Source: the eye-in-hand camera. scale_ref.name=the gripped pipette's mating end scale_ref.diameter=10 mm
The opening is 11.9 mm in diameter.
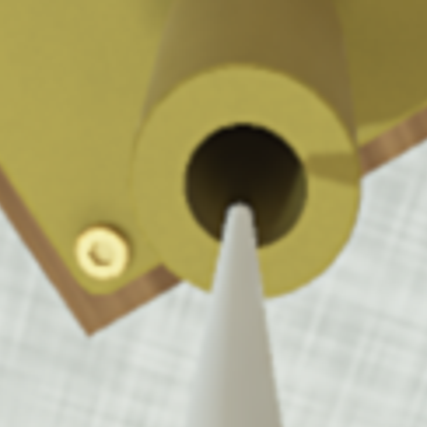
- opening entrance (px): x=245, y=187
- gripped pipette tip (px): x=240, y=216
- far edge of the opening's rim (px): x=241, y=249
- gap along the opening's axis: 12.1 mm
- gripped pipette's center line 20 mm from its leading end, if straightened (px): x=234, y=288
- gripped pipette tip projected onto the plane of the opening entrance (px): x=242, y=179
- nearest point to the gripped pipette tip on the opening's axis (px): x=243, y=224
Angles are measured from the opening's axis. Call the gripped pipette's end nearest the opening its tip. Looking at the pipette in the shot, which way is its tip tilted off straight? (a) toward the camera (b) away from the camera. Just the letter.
a
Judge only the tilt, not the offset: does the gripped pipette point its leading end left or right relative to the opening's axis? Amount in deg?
1 degree left
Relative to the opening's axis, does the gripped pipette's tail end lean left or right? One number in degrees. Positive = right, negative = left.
+1
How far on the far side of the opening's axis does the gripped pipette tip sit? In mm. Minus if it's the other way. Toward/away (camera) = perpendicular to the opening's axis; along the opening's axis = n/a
-0.7
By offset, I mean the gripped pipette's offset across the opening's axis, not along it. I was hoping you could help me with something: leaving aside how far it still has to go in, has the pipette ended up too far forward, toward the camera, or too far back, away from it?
forward
